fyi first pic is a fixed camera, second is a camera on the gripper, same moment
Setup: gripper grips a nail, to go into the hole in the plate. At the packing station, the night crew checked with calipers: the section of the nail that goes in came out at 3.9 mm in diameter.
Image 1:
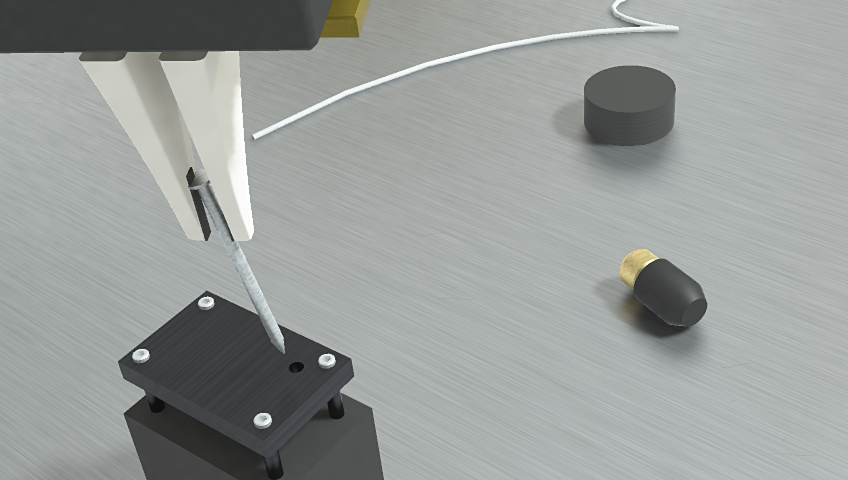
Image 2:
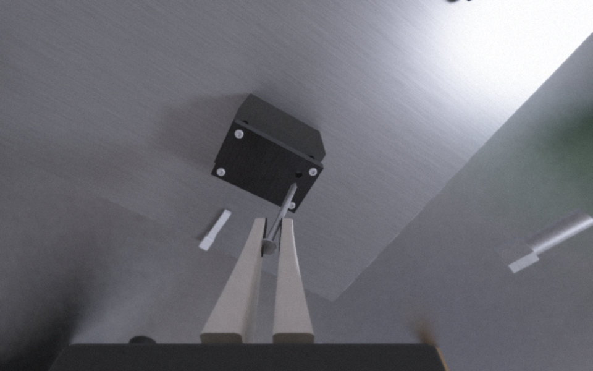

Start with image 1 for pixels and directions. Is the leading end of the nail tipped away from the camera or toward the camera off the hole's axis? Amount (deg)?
Toward, 5°

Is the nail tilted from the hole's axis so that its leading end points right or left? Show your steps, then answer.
Leading end at (284, 353)
50 mm back along its center line: (223, 227)
If it were straight, that would be at (255, 225)
The difference has a component of 32.2 px left
At about 3.53 px/mm, that's 32.2 / 3.53 = 9.1 mm
Its rear end leans asin(9.1 / 50) = 10° that way, so its leading end points right
Answer: Right

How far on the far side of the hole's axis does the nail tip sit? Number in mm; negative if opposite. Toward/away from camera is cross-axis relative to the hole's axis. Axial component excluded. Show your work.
Image 1: leading end at (284, 353), hole at (296, 367)
Image 2: leading end at (295, 182), hole at (298, 174)
Let g be the gap along the axis, d the offset away from image 1's camera, and s the offset to the right in image 1
s ≈ -2.8 mm
In image 1 it looks 5.1 mm out along the axis: 0.73 g + 0.68 d = 5.1
In image 2 it looks 5.4 mm out along the axis: 0.42 g - 0.86 d - 0.3 s = 5.4
Solving: g = 8.2 mm, d = -1.3 mm
Answer: -1.3
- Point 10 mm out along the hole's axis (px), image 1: (291, 344)
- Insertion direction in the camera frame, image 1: [0.09, 0.79, 0.61]
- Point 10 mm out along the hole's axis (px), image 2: (298, 181)
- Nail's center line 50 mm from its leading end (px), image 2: (276, 225)
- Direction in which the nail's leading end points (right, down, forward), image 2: [0.19, -0.45, 0.87]
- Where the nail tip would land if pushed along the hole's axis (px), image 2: (295, 177)
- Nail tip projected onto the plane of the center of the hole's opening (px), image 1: (288, 372)
